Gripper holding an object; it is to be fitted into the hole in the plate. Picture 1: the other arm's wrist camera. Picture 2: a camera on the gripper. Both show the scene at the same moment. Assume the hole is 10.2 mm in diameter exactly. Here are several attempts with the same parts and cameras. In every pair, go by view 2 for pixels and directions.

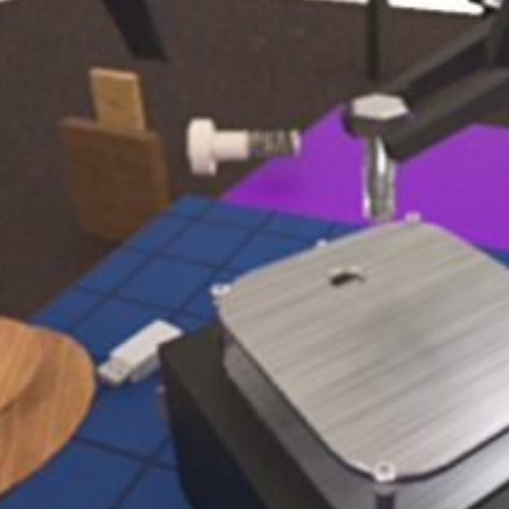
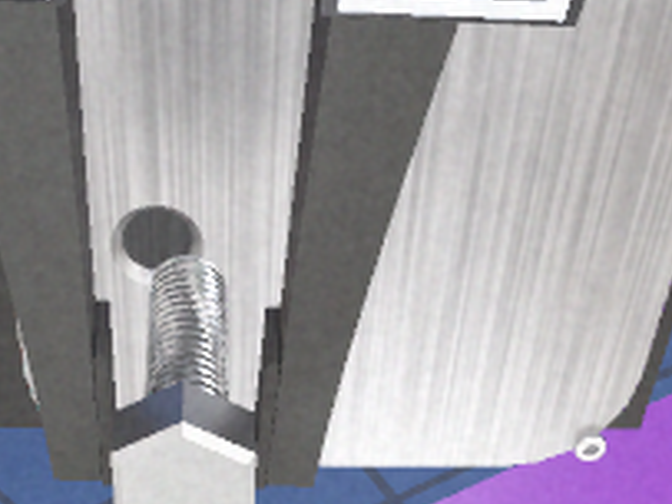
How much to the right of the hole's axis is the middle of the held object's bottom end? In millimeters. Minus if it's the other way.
4.3
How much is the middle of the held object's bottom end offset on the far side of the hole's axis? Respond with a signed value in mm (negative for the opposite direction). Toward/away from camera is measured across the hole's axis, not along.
-9.8
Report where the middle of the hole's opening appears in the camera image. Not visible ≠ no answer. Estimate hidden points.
[157, 246]
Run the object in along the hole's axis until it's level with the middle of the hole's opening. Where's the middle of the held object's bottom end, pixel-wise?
[190, 186]

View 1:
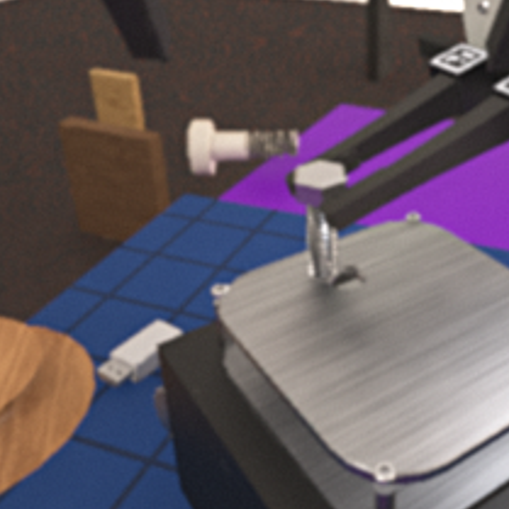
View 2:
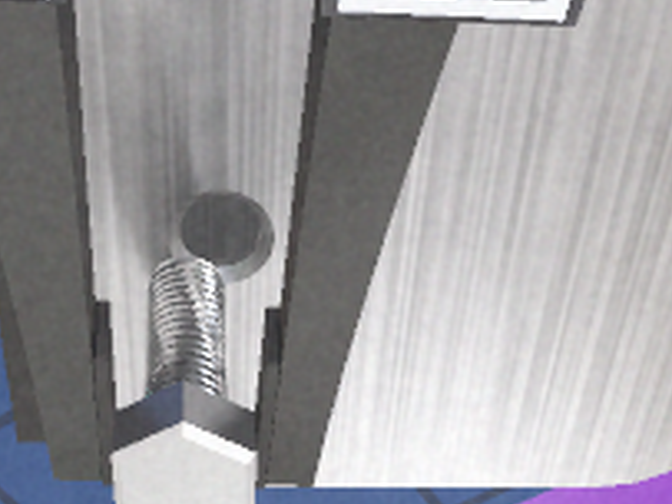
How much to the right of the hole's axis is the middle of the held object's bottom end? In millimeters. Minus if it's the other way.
-4.2
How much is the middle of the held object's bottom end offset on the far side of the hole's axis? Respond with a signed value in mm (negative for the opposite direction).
6.0
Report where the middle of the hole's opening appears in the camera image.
[220, 238]
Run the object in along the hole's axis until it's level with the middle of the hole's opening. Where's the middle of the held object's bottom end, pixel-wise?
[186, 279]

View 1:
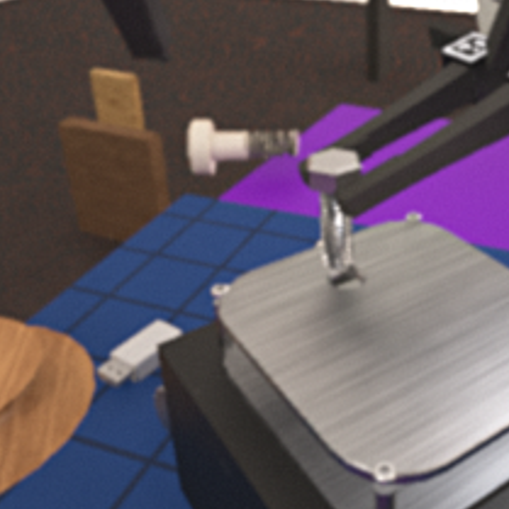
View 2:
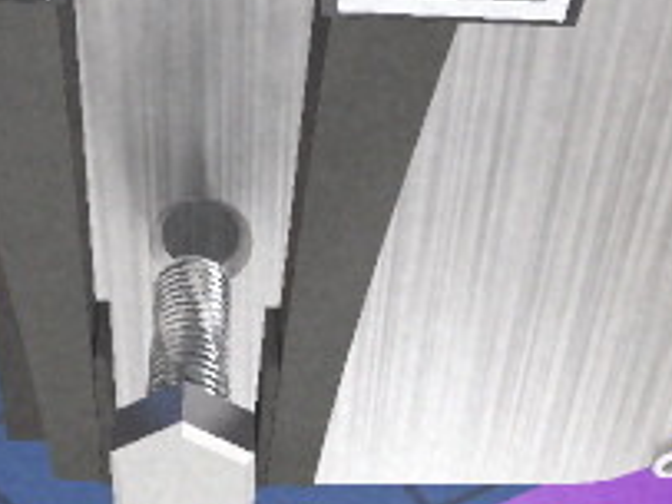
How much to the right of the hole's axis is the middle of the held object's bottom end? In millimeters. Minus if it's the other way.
-0.9
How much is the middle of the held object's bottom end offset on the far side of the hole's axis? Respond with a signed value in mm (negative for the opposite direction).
2.6
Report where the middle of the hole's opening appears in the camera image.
[200, 243]
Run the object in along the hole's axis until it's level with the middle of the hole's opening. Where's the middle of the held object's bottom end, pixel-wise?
[193, 260]

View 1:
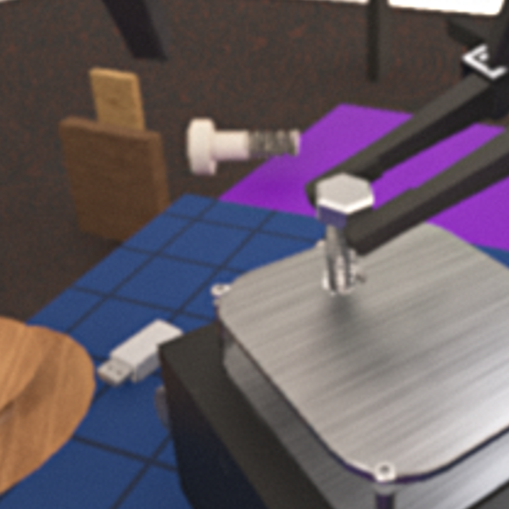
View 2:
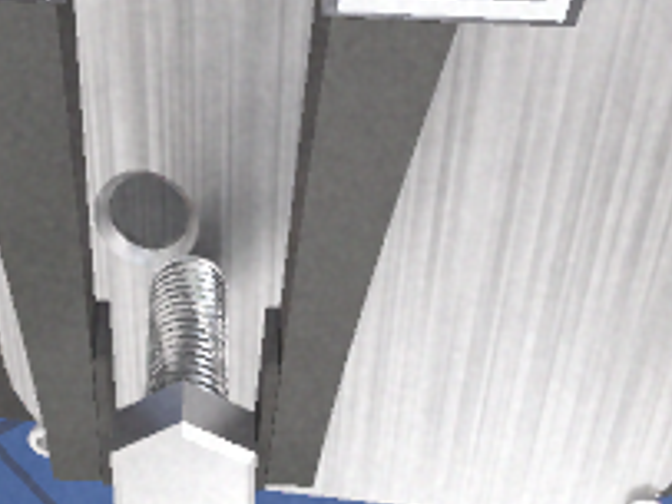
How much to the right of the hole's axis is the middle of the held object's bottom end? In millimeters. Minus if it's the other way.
7.7
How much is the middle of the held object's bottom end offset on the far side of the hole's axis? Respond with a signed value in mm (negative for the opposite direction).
4.6
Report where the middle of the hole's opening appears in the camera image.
[146, 220]
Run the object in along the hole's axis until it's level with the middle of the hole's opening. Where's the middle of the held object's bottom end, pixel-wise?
[193, 272]
